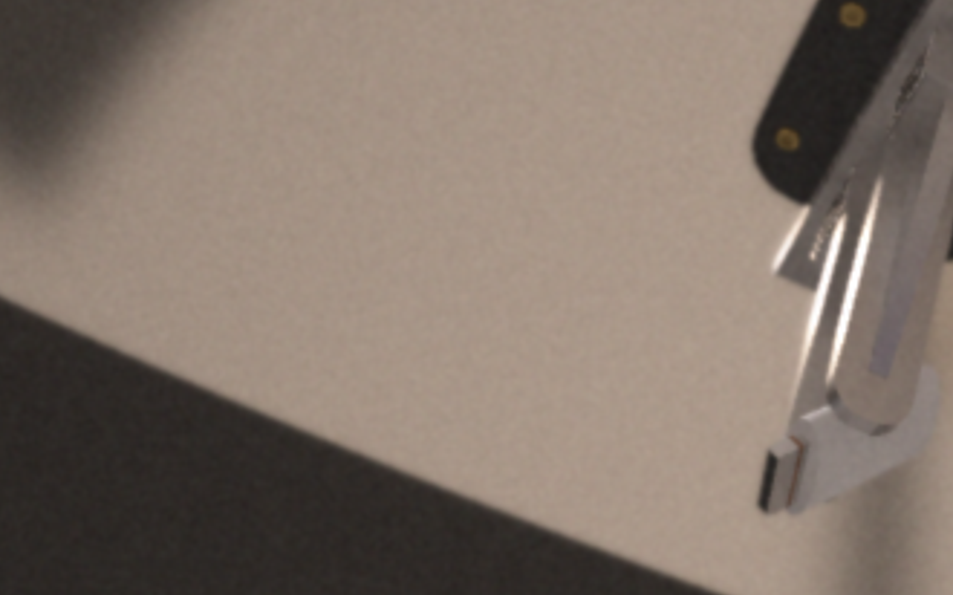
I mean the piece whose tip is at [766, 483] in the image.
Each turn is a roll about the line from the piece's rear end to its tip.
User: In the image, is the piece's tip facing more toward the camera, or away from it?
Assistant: toward
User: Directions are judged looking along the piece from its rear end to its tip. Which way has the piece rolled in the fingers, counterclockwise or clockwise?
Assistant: clockwise
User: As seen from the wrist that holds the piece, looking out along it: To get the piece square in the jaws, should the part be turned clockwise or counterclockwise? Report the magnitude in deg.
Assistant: 19 degrees counterclockwise
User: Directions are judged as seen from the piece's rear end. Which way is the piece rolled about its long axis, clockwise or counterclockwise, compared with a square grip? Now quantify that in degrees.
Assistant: 19 degrees clockwise
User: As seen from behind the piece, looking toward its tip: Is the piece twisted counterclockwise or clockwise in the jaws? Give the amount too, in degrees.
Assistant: 19 degrees clockwise
